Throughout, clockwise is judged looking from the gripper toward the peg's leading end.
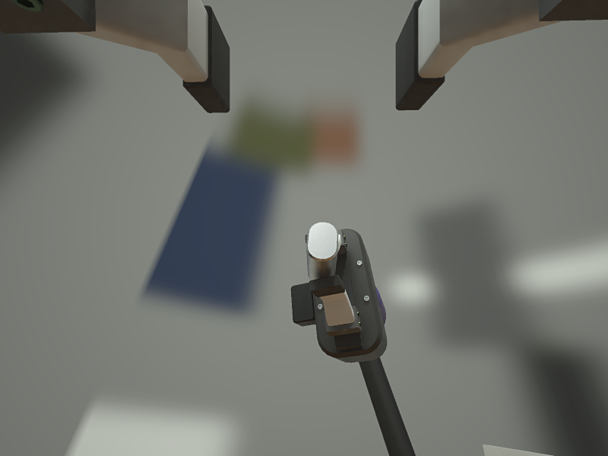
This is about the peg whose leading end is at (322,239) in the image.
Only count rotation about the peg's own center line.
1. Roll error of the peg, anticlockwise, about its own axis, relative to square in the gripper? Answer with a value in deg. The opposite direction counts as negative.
+10
